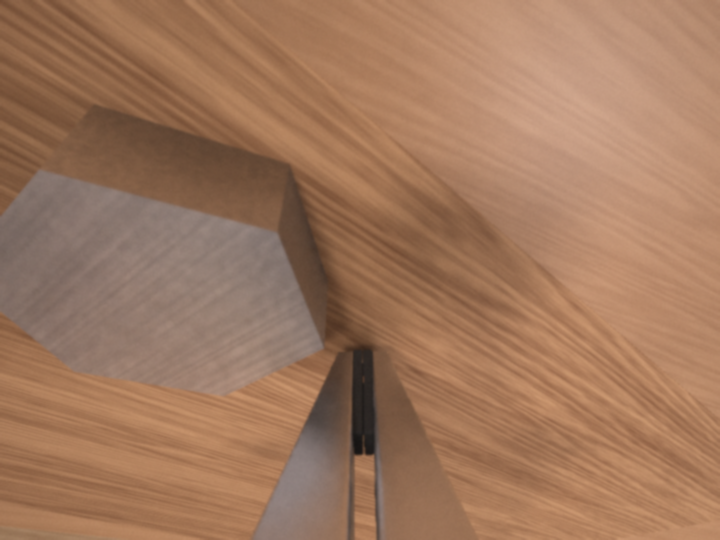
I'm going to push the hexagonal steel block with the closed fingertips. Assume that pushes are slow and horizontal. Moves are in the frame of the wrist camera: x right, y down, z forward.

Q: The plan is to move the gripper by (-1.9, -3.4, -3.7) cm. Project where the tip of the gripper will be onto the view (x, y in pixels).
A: (269, 230)

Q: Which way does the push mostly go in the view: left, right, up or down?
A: up

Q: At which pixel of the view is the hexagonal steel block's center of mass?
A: (171, 277)

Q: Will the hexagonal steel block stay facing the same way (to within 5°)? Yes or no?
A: No
